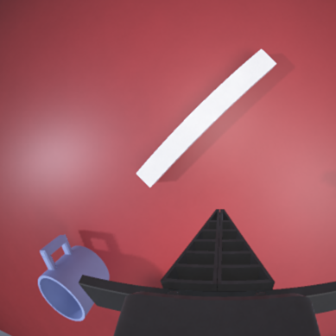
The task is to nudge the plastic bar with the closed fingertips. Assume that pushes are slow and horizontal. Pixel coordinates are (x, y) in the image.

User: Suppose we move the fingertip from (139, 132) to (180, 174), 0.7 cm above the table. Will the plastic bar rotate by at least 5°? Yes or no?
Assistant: Yes
